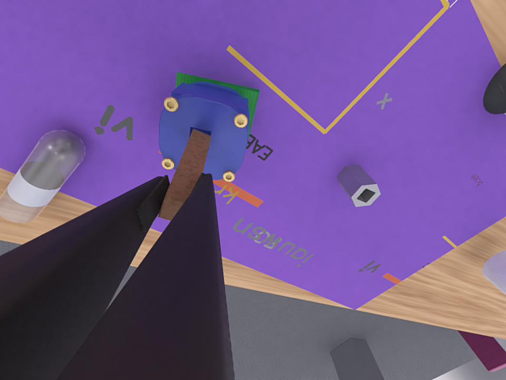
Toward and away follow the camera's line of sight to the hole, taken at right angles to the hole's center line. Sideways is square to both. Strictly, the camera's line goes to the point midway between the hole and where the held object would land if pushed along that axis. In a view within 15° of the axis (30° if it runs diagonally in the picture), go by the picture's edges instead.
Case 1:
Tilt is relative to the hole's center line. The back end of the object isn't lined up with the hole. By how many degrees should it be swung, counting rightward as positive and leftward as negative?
-2.8°

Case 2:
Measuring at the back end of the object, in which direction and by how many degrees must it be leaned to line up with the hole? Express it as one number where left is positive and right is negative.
+2.8°

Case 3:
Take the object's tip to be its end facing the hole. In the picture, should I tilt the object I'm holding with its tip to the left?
No

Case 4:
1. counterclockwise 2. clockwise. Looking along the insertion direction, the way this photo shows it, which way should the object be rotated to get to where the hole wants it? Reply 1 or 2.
1

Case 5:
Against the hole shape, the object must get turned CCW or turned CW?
CCW

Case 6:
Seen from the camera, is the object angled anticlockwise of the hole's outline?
No

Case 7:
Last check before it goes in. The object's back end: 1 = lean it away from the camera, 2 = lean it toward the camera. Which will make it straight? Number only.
1

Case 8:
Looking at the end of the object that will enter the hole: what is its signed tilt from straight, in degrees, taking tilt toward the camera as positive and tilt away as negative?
-2.6°

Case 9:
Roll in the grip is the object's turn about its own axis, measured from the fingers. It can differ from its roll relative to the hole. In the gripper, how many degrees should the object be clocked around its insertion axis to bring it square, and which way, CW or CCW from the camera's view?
30.1° CCW

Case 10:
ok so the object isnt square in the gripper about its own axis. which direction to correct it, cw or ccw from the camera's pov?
ccw
